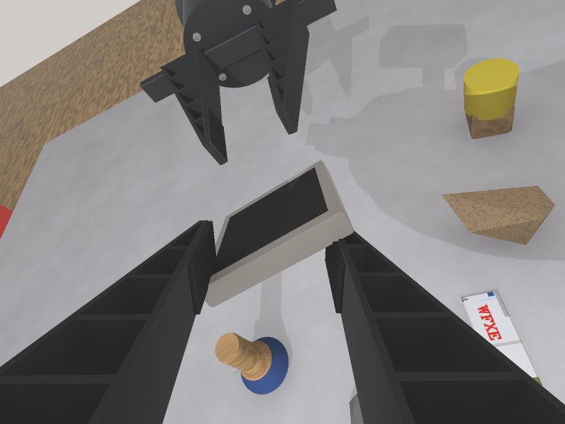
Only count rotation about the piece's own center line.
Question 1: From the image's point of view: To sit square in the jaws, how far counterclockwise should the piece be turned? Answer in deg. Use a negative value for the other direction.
-31.5
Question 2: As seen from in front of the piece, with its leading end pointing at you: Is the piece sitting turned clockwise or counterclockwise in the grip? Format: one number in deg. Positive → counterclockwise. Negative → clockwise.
-31.5
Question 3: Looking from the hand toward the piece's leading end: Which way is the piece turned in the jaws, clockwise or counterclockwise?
Counterclockwise
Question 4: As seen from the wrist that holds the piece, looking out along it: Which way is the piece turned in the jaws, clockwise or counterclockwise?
Counterclockwise
